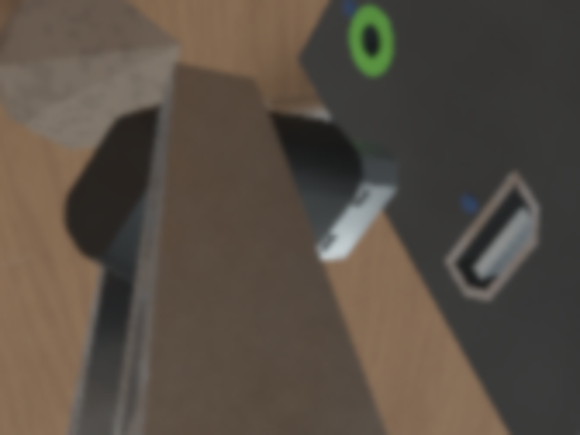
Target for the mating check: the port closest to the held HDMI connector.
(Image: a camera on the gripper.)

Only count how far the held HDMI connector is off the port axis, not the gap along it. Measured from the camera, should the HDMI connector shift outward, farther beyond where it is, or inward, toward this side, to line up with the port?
Inward

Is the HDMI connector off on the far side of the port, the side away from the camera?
Yes

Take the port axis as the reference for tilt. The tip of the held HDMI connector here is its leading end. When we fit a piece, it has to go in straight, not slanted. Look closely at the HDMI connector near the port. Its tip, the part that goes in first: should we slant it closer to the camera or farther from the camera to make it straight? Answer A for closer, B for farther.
A

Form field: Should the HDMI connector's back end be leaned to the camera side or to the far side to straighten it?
The back end should be leaned 17° to the far side.

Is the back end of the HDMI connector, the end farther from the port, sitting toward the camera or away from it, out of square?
Toward the camera

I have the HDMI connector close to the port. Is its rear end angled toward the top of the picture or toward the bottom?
Top

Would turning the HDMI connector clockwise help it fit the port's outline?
Yes.

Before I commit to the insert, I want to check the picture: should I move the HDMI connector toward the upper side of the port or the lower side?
Move it toward the lower side in the picture.
